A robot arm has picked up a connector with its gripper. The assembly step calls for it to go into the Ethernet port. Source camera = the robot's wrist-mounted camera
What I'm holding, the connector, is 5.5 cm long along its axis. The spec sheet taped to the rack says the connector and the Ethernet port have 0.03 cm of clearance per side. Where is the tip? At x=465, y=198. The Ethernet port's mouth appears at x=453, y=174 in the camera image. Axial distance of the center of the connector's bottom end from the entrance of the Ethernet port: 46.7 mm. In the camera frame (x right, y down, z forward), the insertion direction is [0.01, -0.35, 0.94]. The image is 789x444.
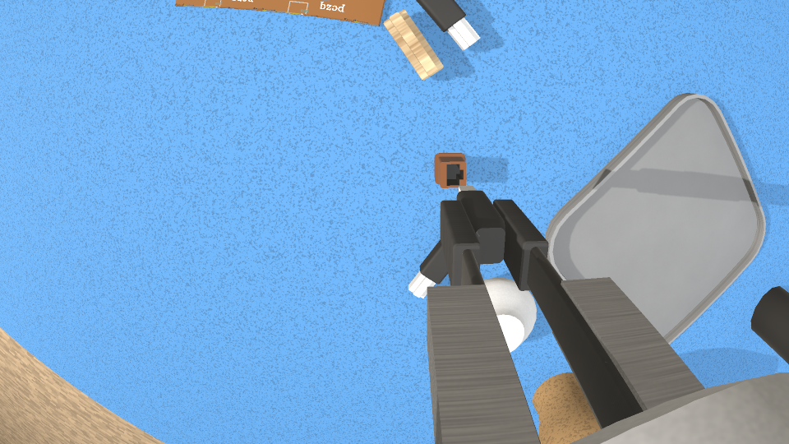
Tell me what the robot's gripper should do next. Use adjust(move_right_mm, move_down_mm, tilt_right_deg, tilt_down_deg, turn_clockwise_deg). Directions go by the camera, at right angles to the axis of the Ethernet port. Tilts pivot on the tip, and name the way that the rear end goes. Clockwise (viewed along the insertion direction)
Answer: adjust(0.0, 0.0, 0, 0, 0)

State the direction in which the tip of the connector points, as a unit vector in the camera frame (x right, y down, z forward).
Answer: [0.01, -0.35, 0.94]

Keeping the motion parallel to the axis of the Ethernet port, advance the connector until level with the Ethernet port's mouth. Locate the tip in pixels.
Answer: x=453, y=174
